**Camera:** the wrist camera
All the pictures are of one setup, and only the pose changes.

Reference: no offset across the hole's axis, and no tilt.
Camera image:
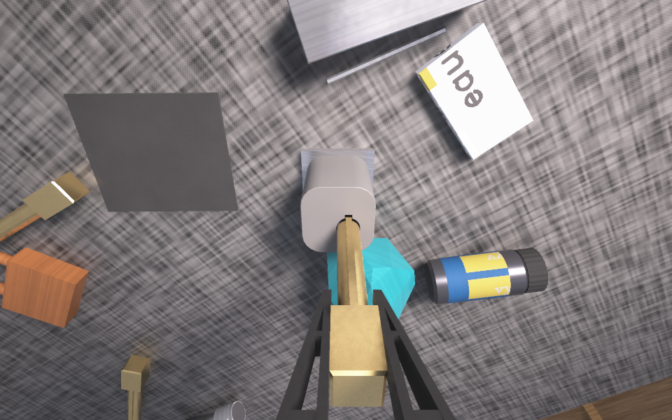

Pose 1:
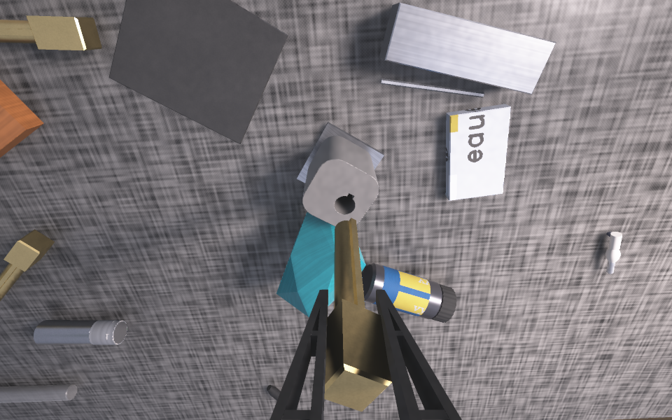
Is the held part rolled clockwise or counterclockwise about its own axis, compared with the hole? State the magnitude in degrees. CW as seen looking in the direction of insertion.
0°
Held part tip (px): [345, 229]
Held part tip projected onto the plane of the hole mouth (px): [344, 205]
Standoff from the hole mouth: 27.1 mm

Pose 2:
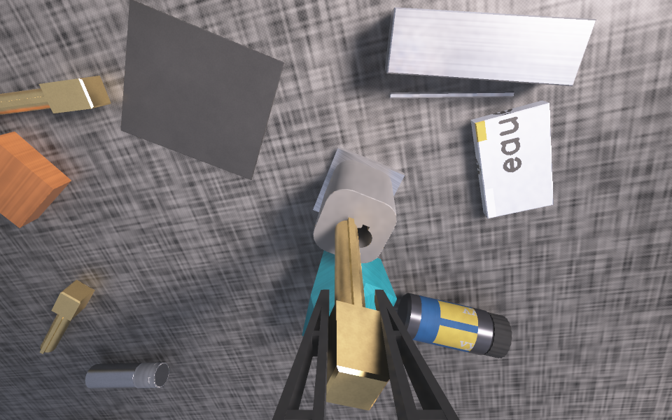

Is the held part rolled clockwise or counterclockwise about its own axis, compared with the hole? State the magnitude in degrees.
2° counterclockwise
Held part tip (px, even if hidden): [346, 229]
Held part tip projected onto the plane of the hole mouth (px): [346, 228]
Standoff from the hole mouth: 0.7 mm

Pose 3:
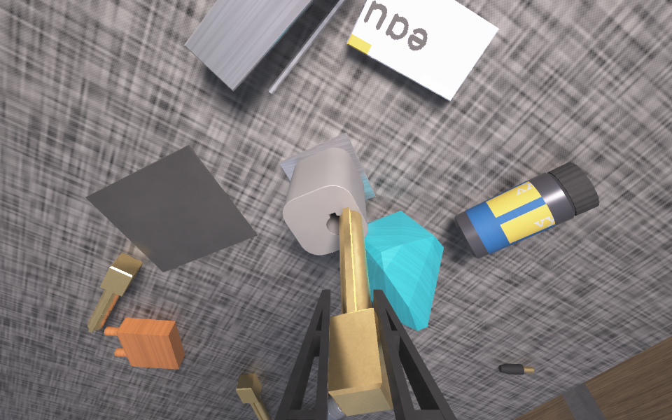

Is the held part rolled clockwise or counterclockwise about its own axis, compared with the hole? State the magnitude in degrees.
7° clockwise
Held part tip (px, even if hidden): [350, 218]
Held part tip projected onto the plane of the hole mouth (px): [350, 217]
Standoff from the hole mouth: 0.5 mm

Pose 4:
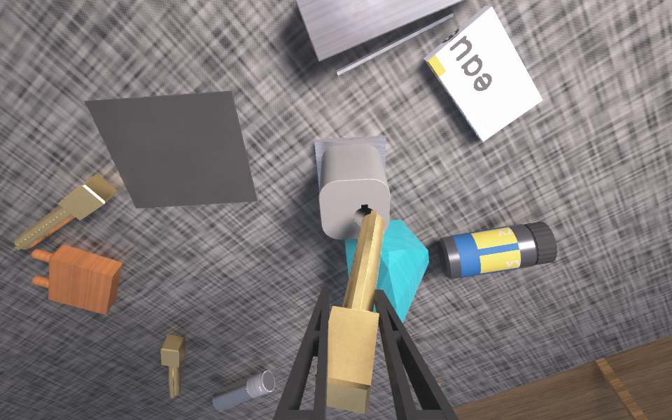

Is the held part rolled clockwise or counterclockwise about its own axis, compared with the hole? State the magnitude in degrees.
3° clockwise
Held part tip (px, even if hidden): [373, 222]
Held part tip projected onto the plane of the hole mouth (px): [371, 207]
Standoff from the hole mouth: 13.7 mm

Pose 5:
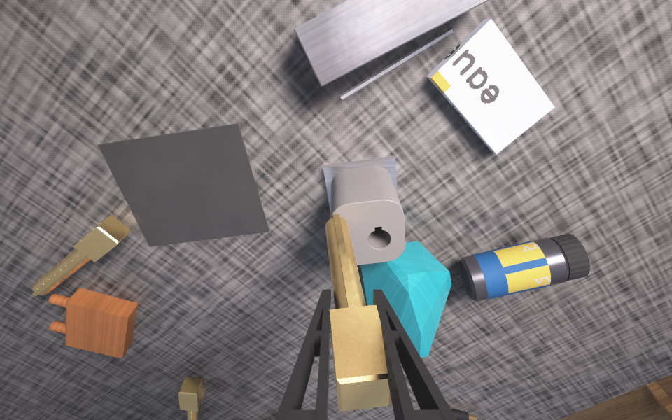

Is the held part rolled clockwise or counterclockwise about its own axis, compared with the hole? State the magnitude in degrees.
6° clockwise
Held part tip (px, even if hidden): [336, 225]
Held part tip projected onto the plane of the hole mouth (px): [336, 225]
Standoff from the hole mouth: 0.7 mm

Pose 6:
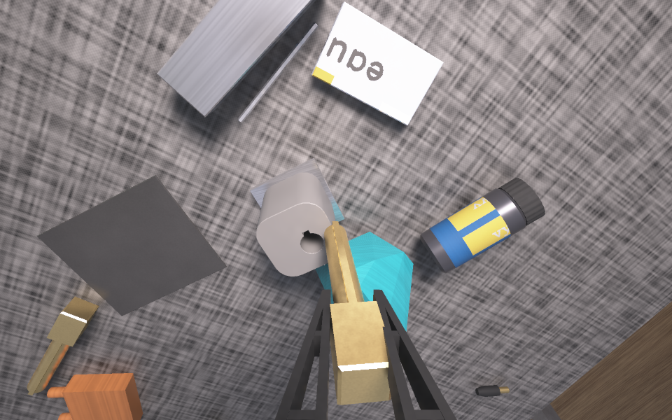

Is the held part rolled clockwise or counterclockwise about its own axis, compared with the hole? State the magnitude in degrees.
25° clockwise
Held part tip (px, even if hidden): [334, 233]
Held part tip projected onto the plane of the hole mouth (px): [334, 233]
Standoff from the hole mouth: 0.2 mm

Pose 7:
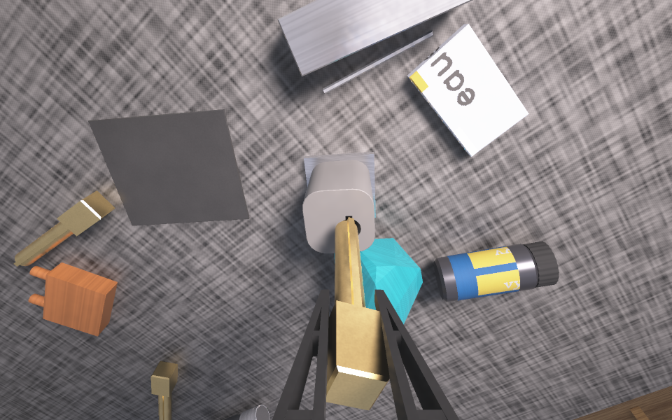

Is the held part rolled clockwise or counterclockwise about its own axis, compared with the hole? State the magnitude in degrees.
23° clockwise
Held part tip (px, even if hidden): [346, 229]
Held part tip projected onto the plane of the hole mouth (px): [346, 222]
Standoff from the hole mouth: 7.5 mm
